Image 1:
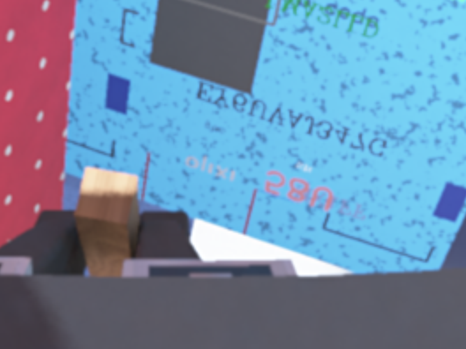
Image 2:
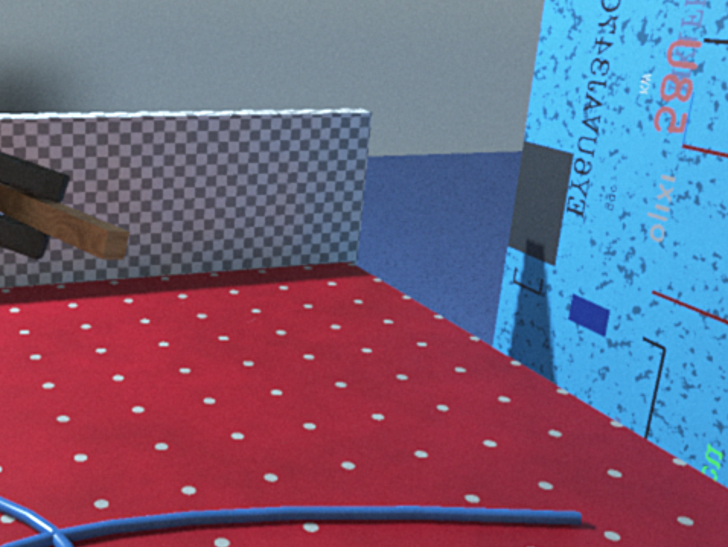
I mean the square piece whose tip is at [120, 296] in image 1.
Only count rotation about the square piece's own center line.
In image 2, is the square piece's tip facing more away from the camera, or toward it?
Toward
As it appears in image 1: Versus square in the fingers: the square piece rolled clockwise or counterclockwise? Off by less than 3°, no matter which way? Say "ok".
Clockwise
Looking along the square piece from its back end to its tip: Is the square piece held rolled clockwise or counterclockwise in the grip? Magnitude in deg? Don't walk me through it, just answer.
Clockwise, 10°
